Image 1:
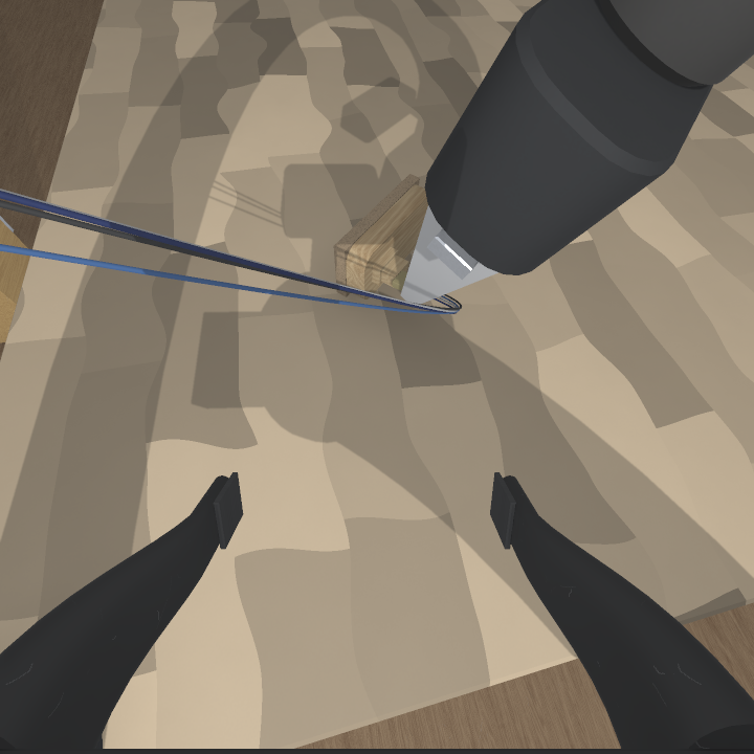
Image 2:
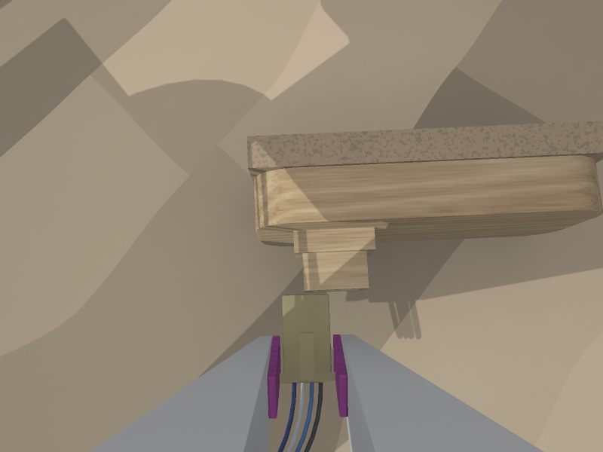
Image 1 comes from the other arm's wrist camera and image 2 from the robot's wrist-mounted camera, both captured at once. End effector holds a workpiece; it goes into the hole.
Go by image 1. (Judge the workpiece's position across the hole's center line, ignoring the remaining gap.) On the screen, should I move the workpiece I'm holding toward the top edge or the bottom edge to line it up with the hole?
top
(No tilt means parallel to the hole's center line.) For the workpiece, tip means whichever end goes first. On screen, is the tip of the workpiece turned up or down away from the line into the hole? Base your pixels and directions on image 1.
down
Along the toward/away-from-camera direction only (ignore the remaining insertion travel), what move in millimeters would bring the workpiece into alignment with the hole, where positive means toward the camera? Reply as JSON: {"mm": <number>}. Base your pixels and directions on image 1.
{"mm": -7.8}
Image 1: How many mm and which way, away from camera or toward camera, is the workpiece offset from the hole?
7.8 mm toward the camera.
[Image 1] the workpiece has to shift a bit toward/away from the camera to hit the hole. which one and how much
away, 7.8 mm
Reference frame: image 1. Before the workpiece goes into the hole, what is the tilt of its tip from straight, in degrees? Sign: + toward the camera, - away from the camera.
-7°
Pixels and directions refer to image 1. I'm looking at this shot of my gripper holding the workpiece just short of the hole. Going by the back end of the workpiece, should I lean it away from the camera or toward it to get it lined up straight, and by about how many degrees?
Away from the camera, 7°
